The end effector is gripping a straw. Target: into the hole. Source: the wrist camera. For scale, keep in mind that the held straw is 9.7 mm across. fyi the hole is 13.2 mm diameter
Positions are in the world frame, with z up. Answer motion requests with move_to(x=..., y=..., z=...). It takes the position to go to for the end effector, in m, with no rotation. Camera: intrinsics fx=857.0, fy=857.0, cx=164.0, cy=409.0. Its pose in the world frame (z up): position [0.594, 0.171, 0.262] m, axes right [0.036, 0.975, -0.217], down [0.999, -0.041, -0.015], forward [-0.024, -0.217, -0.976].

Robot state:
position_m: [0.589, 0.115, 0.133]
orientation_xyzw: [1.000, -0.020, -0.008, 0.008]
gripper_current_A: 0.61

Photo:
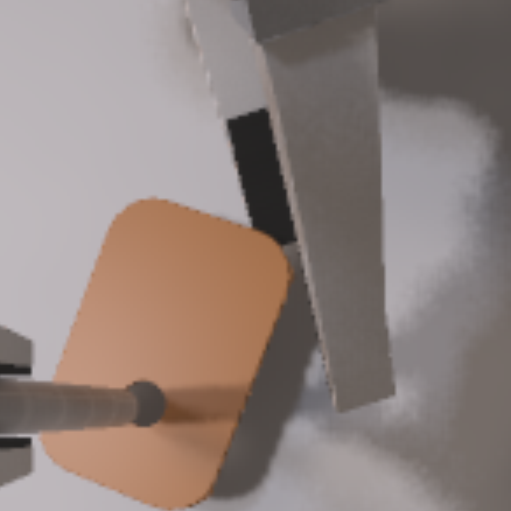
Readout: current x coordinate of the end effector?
0.589 m
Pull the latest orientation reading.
[1.000, -0.020, -0.008, 0.008]
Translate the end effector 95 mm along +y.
move_to(x=0.589, y=0.210, z=0.133)
